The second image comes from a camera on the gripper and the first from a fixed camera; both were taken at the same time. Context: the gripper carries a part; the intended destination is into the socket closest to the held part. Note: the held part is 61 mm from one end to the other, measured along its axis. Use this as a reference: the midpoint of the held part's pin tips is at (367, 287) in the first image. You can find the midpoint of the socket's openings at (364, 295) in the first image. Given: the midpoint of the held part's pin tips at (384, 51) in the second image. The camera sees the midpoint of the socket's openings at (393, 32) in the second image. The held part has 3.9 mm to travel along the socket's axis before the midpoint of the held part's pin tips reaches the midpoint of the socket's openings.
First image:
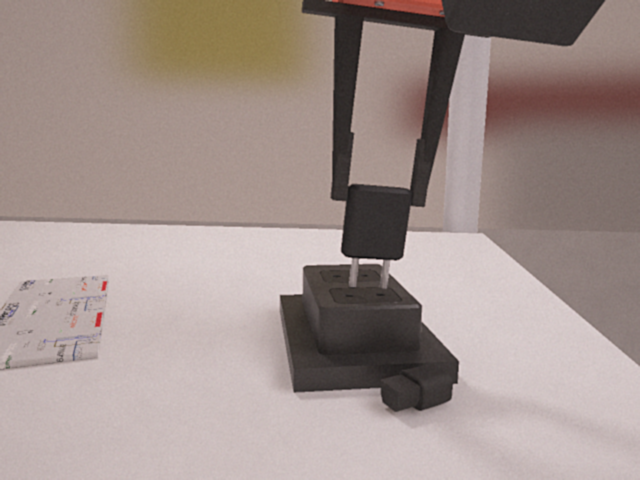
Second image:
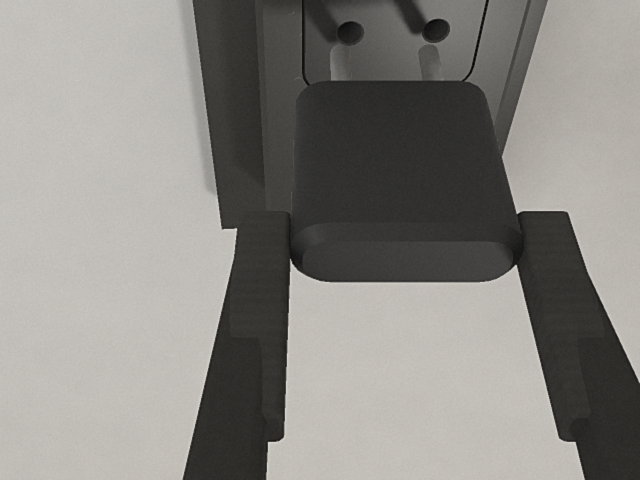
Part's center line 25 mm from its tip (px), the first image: (372, 247)
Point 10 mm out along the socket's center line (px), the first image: (365, 278)
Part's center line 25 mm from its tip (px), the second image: (392, 123)
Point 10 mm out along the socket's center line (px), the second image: (400, 60)
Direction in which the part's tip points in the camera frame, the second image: [0.00, -0.73, 0.68]
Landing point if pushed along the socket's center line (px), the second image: (381, 41)
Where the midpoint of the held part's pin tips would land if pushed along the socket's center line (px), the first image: (367, 293)

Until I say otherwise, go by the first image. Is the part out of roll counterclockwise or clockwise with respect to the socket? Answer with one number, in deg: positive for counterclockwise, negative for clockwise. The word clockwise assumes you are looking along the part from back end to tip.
1

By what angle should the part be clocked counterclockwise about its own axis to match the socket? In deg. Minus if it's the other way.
-1

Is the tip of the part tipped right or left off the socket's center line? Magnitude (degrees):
5 deg left

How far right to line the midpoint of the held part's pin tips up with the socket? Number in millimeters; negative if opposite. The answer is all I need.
-1.8

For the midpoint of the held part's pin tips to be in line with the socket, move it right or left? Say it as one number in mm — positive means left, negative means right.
1.8

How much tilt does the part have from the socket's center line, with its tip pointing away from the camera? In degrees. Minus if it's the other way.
2

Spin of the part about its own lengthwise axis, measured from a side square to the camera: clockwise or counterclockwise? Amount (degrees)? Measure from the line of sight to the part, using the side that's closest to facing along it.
16 deg counterclockwise

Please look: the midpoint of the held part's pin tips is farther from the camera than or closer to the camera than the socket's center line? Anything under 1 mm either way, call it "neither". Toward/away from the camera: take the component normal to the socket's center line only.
Farther

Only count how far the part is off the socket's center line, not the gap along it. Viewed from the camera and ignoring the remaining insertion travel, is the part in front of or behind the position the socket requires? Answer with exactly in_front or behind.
behind

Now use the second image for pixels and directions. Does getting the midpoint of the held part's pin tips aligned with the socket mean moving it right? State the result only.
Yes
